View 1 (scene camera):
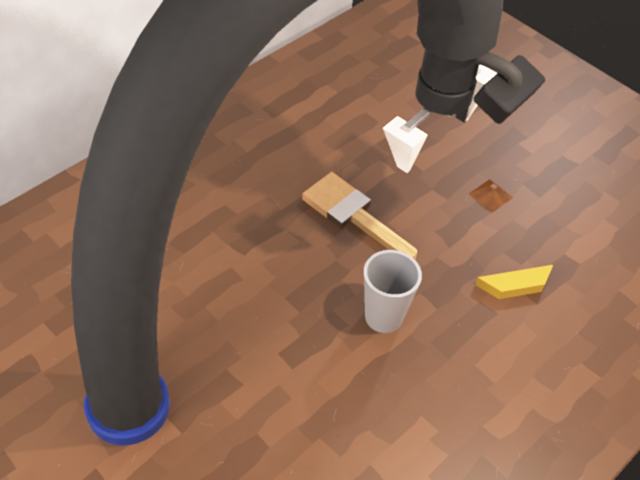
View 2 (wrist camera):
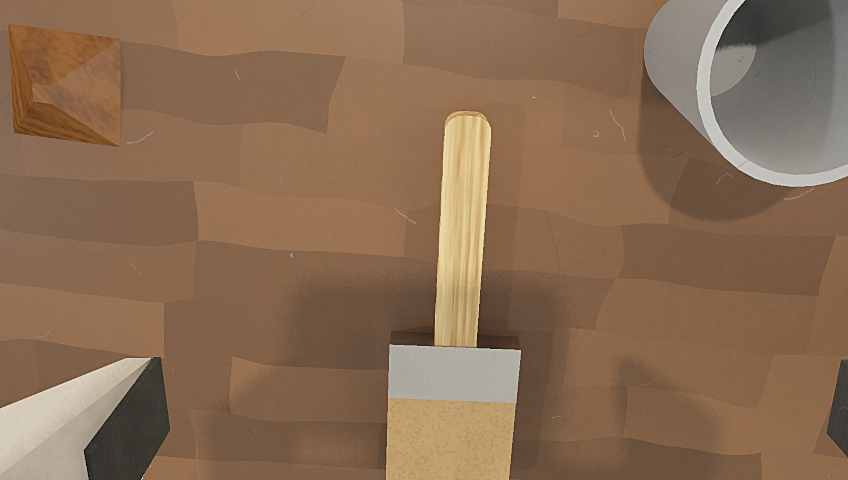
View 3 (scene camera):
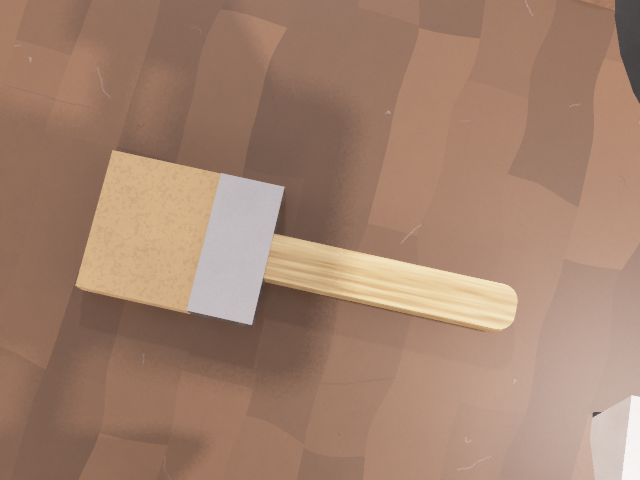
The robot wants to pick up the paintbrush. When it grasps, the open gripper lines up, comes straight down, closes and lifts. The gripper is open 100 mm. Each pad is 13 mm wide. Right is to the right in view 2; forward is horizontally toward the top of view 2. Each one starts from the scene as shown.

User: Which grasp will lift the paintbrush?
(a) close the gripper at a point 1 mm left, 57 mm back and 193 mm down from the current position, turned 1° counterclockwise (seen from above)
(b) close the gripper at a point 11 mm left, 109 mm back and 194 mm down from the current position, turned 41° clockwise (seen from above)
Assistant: (a)

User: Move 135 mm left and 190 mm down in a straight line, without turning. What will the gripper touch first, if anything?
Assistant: Nothing

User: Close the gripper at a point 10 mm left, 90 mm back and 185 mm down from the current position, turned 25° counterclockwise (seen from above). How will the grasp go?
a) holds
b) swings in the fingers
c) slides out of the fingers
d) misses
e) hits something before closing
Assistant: d

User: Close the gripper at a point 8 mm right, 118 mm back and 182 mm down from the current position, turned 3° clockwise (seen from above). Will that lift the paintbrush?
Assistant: No
